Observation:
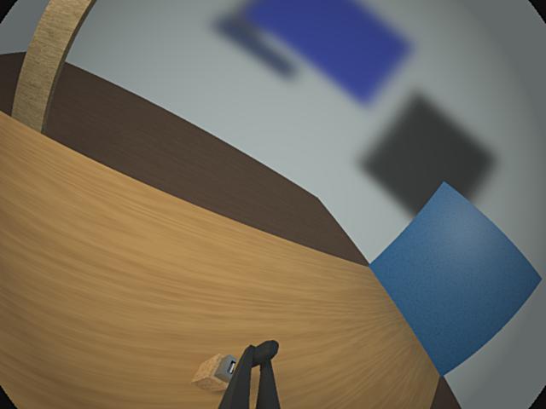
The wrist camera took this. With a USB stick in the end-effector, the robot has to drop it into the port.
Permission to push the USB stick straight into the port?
No. Move the USB stick 1.2 mm away from the camera. Then slide it straight in.

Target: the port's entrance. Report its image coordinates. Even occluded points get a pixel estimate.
[231, 367]

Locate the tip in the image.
[237, 364]

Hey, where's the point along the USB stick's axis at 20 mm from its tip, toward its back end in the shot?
[251, 358]

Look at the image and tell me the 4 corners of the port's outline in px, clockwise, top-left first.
[231, 360], [236, 363], [231, 374], [226, 371]

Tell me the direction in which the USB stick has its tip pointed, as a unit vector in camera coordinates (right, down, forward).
[-0.60, 0.73, 0.32]

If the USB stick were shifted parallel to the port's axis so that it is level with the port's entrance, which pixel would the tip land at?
[230, 367]

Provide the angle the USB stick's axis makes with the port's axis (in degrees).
0
